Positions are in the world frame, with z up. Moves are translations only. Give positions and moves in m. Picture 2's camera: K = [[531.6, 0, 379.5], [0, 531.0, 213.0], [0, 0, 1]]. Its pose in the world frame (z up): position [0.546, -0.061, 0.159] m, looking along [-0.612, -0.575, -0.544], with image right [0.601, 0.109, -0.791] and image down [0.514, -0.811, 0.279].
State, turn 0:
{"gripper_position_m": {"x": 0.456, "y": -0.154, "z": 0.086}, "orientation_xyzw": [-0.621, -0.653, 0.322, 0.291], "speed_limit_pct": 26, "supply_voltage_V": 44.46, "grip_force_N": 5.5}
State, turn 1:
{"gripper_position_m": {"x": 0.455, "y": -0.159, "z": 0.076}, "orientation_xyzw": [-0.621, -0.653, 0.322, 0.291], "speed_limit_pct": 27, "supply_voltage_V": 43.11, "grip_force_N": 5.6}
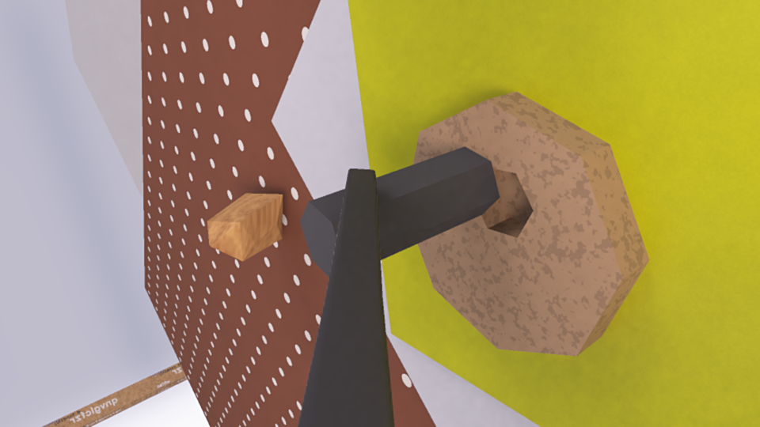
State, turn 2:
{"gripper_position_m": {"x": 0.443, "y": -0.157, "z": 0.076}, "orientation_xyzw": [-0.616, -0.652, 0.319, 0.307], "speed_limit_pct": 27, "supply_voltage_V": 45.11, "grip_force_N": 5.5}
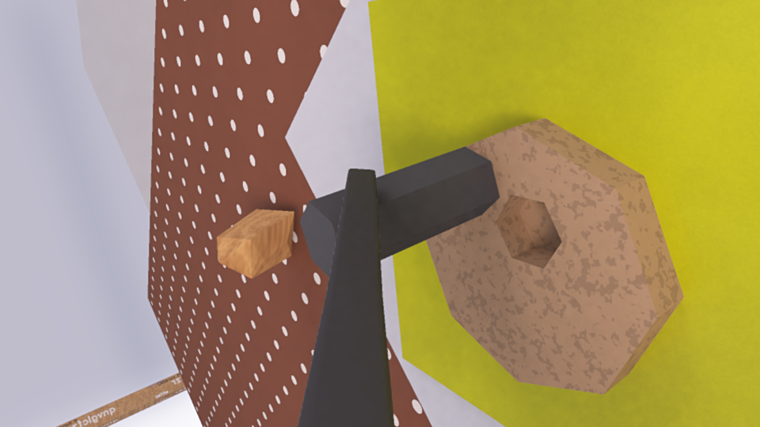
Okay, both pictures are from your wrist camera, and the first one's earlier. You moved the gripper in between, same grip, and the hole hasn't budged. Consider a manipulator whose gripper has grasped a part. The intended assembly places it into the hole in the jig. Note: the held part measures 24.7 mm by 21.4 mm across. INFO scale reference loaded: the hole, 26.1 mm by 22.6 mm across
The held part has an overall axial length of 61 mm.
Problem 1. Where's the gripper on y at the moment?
-0.157 m
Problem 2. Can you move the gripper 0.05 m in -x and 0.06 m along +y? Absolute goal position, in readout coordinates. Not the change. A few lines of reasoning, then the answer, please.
Now at {"x": 0.443, "y": -0.157, "z": 0.076}
Move by {"x": -0.050, "y": 0.060, "z": 0.000}
x: 0.443 - 0.050 = 0.393
y: -0.157 + 0.060 = -0.097
z: 0.076 + 0.000 = 0.076
Final answer: {"x": 0.393, "y": -0.097, "z": 0.076}
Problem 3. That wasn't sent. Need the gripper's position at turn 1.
{"x": 0.455, "y": -0.159, "z": 0.076}
